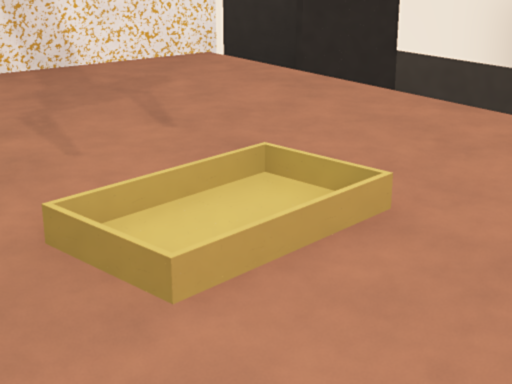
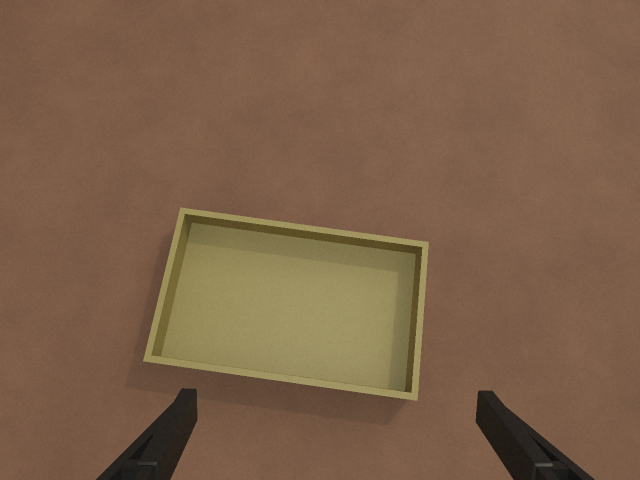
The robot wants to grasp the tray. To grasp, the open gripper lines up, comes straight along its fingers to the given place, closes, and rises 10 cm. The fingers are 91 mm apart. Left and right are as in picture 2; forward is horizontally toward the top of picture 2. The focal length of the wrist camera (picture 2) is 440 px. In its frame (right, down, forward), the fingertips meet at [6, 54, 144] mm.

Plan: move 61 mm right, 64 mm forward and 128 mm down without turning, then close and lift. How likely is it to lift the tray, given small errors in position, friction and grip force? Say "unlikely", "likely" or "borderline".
borderline
